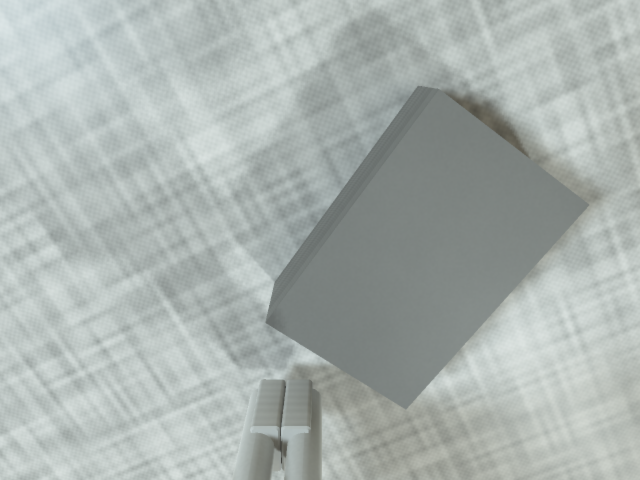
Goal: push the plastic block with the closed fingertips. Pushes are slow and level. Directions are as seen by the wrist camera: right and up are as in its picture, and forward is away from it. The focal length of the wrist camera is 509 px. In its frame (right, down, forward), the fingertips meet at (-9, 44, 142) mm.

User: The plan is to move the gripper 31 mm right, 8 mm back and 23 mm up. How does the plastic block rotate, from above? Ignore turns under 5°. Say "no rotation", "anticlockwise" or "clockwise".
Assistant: anticlockwise
